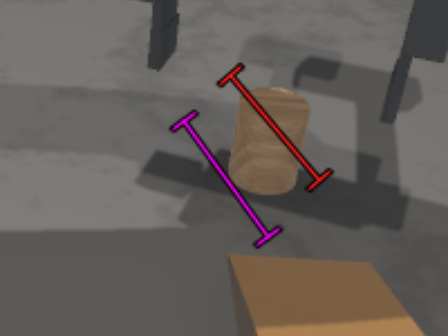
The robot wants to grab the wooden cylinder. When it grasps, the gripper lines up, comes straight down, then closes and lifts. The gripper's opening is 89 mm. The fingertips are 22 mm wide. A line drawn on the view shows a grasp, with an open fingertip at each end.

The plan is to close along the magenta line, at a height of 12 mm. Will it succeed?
No
